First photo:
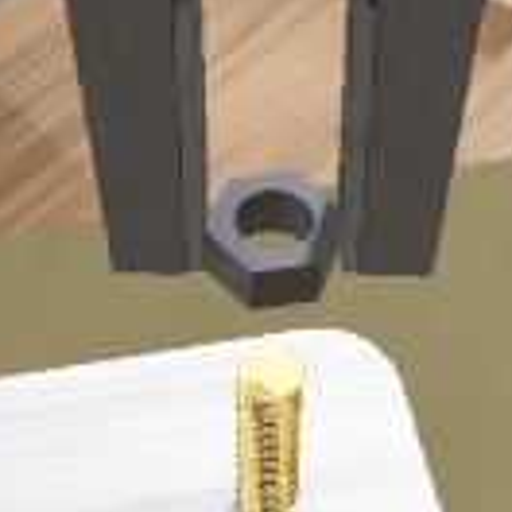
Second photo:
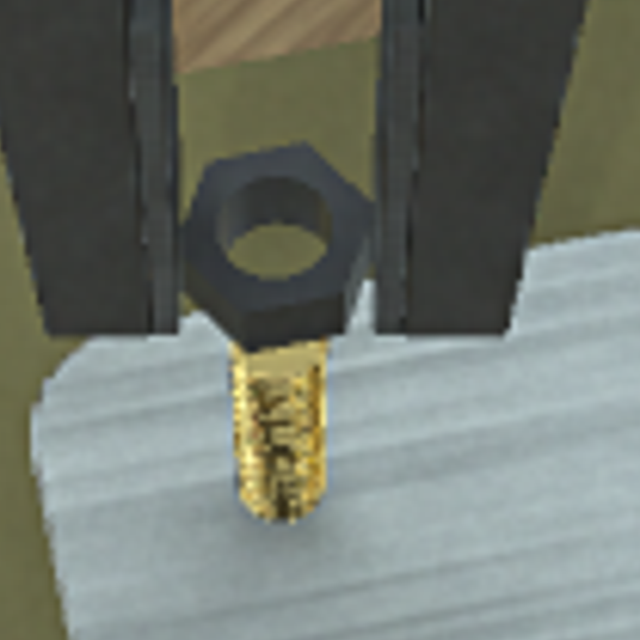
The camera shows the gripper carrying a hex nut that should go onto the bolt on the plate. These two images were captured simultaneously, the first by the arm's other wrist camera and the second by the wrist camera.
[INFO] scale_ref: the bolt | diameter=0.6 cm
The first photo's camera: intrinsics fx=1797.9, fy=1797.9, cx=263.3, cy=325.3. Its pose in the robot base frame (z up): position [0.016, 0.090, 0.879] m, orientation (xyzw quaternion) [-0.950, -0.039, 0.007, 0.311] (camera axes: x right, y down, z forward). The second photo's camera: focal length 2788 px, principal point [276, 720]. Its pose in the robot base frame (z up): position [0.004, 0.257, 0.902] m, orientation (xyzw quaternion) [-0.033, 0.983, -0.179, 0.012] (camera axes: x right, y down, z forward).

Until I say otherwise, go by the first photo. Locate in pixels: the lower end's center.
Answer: [271, 261]
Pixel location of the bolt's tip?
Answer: [270, 370]
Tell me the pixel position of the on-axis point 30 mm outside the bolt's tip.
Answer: [276, 128]
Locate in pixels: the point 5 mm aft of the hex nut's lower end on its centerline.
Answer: [274, 220]
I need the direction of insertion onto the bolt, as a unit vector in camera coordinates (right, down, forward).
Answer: [-0.01, 0.59, 0.81]
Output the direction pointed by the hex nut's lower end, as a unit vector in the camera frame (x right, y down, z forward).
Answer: [-0.03, 0.60, 0.80]
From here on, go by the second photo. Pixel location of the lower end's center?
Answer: [277, 272]
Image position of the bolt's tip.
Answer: [278, 336]
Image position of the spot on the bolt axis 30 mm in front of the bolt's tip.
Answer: [272, 47]
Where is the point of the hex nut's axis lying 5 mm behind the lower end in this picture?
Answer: [275, 227]
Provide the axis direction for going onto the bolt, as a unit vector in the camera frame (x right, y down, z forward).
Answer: [0.01, 0.35, 0.94]
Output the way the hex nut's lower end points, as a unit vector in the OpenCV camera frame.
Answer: [0.03, 0.34, 0.94]
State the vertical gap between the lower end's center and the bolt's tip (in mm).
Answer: 11.8 mm
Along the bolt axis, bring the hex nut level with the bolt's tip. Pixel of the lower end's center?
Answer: [280, 371]
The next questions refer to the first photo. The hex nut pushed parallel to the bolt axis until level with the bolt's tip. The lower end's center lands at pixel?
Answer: [269, 347]
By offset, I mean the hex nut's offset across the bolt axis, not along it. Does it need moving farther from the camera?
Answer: No.
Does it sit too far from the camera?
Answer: Yes.
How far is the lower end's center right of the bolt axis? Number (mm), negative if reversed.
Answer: -0.1
